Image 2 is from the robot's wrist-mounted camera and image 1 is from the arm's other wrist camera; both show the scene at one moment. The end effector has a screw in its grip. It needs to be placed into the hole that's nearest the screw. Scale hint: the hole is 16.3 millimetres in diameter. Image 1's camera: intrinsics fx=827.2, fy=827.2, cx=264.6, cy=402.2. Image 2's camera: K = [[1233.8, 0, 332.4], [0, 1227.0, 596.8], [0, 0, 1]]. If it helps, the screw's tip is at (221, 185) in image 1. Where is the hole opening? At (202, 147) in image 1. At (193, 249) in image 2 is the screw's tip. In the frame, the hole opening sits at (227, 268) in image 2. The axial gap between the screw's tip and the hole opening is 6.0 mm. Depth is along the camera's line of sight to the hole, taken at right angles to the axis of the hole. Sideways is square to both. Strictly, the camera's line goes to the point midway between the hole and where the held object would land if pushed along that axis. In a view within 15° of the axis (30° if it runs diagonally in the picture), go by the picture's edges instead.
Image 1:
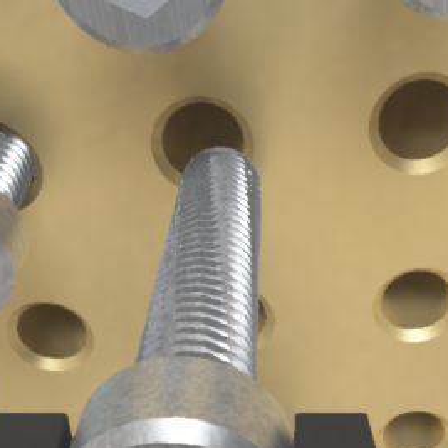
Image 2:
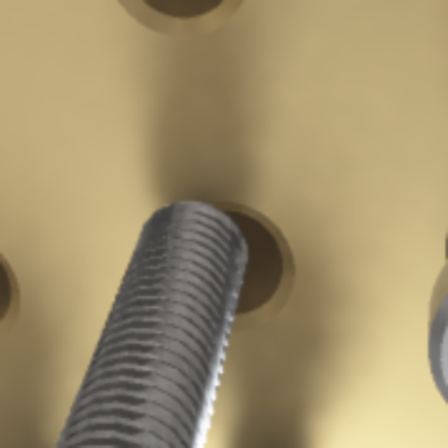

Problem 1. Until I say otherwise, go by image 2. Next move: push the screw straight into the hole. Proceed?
No. Swing the screw's rear end 3 deg to the left and 6 deg nearer to the camera, pivoting on its tip. Shift the screw 6 mm to the right and 3 mm further from the camera. Then guide it straight in.
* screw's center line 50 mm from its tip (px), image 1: (204, 312)
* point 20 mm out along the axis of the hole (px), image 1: (196, 196)
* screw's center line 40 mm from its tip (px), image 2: (145, 404)
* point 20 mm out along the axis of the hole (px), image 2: (207, 322)
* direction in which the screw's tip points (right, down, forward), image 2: [0.06, -0.67, 0.74]
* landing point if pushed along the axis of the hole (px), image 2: (200, 235)
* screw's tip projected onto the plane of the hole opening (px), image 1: (222, 171)
